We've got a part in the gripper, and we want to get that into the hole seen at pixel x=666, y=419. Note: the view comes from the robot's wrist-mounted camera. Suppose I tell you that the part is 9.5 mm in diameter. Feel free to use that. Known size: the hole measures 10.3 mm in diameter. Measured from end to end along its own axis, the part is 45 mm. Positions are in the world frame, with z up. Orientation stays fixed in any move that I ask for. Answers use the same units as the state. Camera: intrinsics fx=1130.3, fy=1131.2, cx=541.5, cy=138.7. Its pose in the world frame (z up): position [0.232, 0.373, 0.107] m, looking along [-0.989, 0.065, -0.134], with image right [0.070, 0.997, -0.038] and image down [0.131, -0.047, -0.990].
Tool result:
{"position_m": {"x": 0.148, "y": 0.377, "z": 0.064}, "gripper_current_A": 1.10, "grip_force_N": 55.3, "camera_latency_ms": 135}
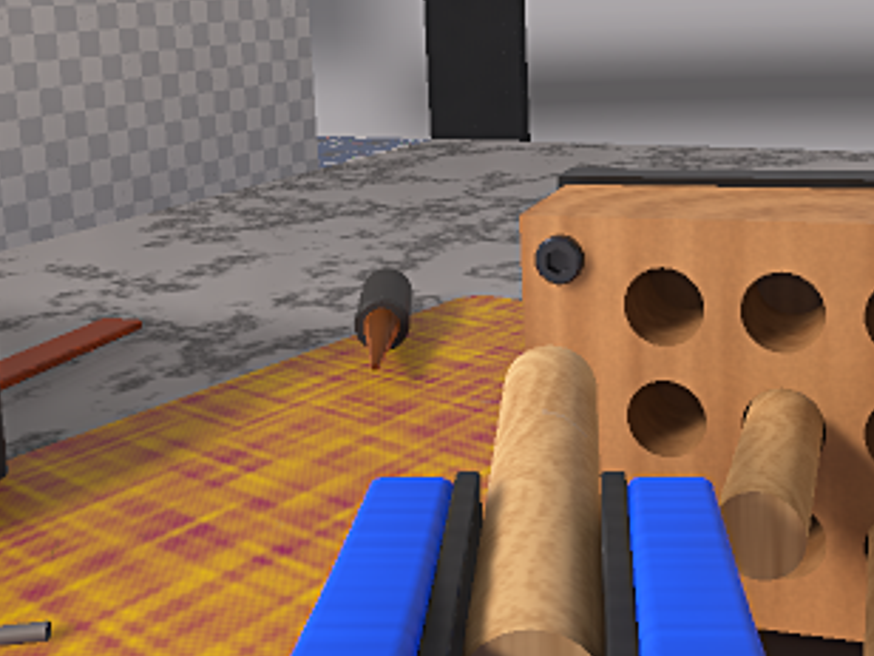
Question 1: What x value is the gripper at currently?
0.148 m
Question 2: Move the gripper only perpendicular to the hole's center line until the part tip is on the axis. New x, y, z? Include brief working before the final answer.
Now at {"x": 0.148, "y": 0.377, "z": 0.064}
Move by {"x": 0.002, "y": 0.005, "z": -0.015}
x: 0.148 + 0.002 = 0.150
y: 0.377 + 0.005 = 0.382
z: 0.064 - 0.015 = 0.049
So: {"x": 0.150, "y": 0.382, "z": 0.049}
